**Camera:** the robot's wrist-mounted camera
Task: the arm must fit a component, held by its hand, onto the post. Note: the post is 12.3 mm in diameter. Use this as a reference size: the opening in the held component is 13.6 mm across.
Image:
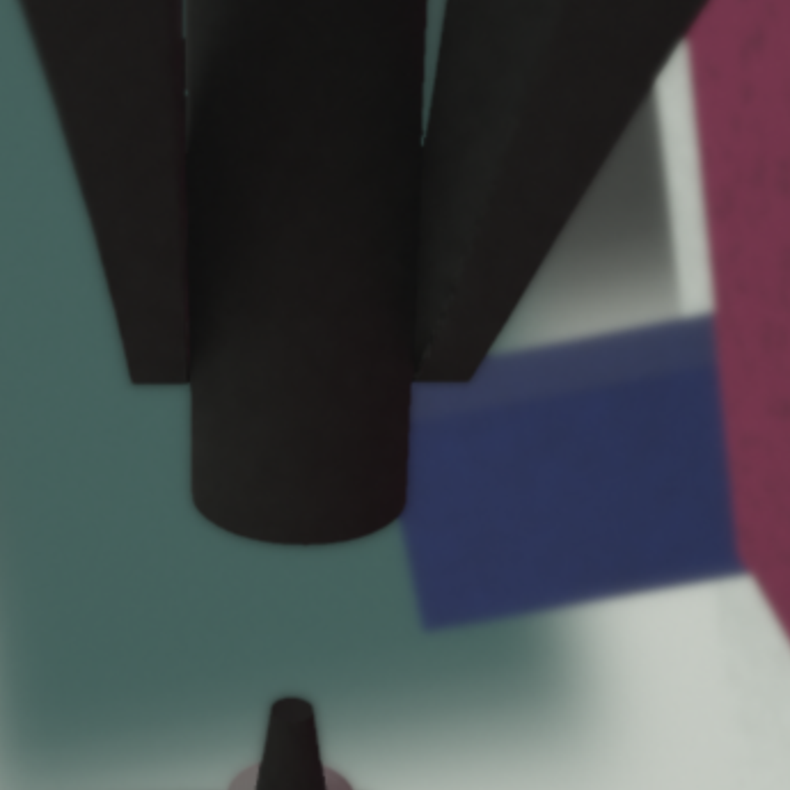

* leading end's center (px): (298, 498)
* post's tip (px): (292, 708)
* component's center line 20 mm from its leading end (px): (302, 240)
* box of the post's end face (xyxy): [269, 695, 314, 721]
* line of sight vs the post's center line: 56 deg
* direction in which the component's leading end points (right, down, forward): [0.01, 0.95, 0.32]
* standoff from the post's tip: 20.1 mm
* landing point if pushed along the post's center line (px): (294, 727)
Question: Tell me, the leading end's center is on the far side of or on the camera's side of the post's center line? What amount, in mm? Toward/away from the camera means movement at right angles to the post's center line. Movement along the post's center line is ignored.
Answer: 2.5 mm to the camera's side
